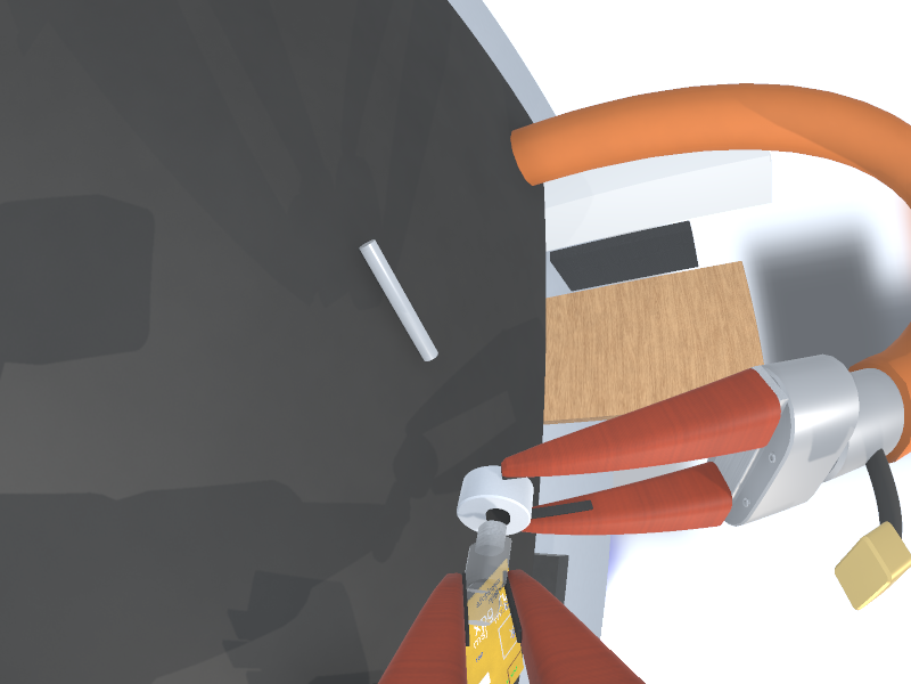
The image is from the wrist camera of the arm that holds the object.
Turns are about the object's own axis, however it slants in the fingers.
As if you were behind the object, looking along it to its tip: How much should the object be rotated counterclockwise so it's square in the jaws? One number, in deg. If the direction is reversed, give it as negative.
22.9

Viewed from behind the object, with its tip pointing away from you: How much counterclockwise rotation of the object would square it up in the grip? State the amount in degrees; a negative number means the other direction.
22.9

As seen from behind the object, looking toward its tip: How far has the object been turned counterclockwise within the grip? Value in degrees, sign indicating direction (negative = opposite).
-22.9

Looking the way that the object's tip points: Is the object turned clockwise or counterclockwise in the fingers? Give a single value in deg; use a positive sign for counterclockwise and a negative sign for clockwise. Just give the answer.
-22.9
